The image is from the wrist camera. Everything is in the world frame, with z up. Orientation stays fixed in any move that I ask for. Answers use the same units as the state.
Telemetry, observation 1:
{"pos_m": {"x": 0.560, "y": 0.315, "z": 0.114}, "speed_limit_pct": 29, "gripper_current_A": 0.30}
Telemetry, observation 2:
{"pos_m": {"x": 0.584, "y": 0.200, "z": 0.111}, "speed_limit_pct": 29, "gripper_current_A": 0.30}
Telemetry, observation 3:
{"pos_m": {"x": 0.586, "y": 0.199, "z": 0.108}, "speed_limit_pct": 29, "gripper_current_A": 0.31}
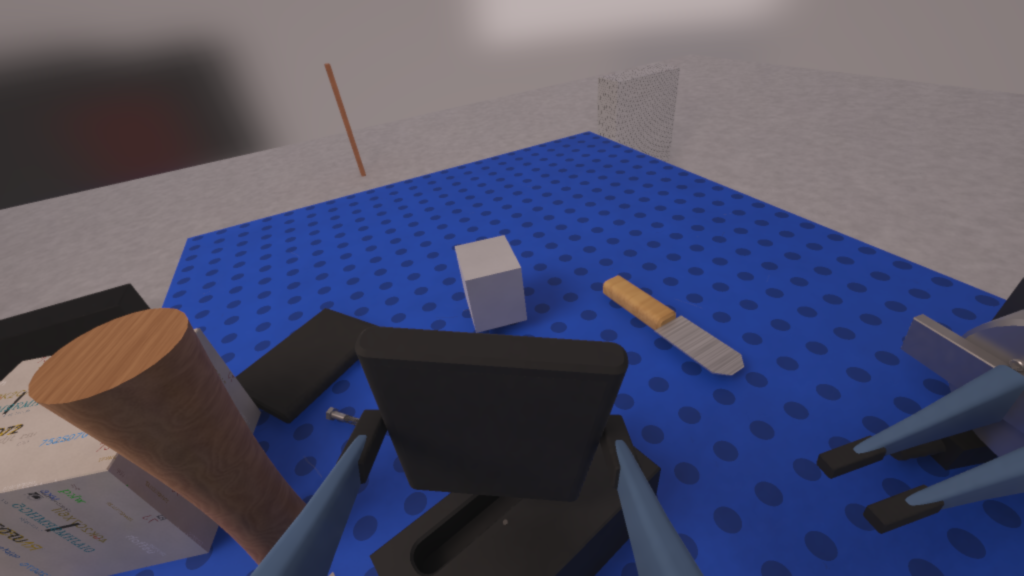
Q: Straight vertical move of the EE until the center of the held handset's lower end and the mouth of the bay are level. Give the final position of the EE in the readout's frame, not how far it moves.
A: {"x": 0.586, "y": 0.199, "z": 0.092}

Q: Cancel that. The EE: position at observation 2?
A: {"x": 0.584, "y": 0.200, "z": 0.111}
